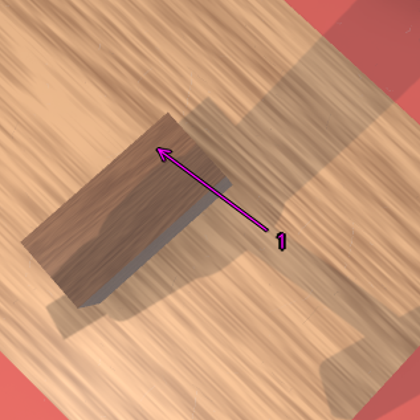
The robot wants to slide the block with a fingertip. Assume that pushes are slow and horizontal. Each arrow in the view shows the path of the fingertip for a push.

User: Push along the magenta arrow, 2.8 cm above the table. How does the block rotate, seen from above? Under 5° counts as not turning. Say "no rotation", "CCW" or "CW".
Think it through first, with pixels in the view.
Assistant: The push goes from (266, 230) to (158, 149).
In the view, it goes mostly left.
The center of mass is at (132, 211).
The push's line passes above the center of mass.
Pushing left, above the center of mass, turns it counterclockwise.
Answer: CCW
